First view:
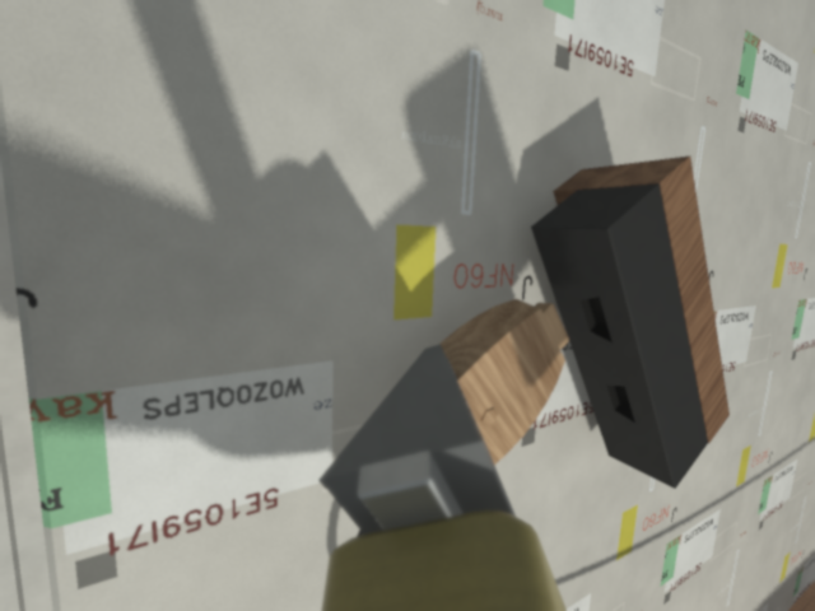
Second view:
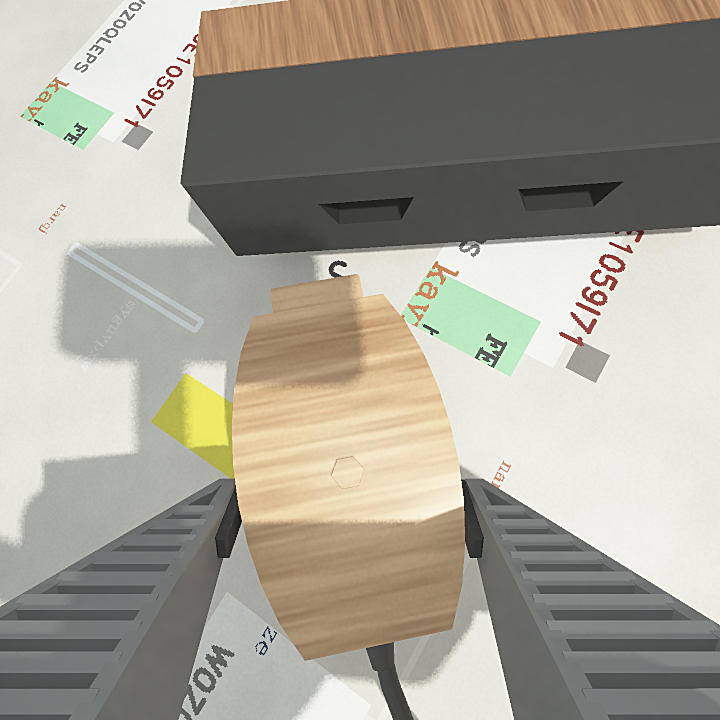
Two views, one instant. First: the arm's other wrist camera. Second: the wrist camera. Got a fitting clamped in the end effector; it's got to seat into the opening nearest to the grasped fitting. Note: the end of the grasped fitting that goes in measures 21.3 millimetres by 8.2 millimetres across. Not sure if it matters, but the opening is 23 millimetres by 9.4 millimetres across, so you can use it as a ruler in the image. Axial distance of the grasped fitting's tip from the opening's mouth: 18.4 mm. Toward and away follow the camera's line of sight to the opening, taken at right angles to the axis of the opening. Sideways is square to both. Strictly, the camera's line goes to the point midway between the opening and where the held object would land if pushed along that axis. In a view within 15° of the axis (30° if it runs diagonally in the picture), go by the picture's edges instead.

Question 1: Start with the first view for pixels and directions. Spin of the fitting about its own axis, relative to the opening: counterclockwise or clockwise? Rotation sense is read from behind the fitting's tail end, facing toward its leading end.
Clockwise

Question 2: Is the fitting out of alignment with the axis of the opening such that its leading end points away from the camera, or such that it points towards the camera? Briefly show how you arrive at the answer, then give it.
If it were straight, the fitting would be seen about 56° from end-on
It's seen about 68° from end-on
Its tail end leans 68 - 56 = 12° away from the camera, so its leading end points towards the camera
Final answer: Towards

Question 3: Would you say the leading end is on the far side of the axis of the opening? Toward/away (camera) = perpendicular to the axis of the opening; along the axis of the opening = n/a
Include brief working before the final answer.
The first view: leading end at x=553, y=318, opening at x=595, y=318
The second view: leading end at x=315, y=286, opening at x=367, y=211
Let g be the gap along the axis, d the offset away from the first view's camera, and s the offset downward in the first view
s ≈ -10.9 mm
In the first view it looks 9.9 mm out along the axis: 0.79 g + 0.61 d + 0.02 s = 9.9
In the second view it looks -12.7 mm across the axis (right is positive): 0.77 d + 0.64 s = -12.7
Solving: g = 18.5 mm, d = -7.4 mm
Final answer: No

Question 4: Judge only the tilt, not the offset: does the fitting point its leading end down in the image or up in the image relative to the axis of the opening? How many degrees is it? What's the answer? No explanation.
3 degrees up

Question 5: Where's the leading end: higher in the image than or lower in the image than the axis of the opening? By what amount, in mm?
10.9 mm higher

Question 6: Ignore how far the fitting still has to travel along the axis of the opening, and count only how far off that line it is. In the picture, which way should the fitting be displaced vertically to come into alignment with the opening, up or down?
Down
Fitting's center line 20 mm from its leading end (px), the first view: x=517, y=355
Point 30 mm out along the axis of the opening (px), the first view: x=548, y=364
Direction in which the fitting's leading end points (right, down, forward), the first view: [0.71, -0.68, 0.18]
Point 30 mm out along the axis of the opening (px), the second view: x=368, y=326
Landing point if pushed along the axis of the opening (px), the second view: x=317, y=220
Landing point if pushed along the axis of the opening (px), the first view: x=582, y=290
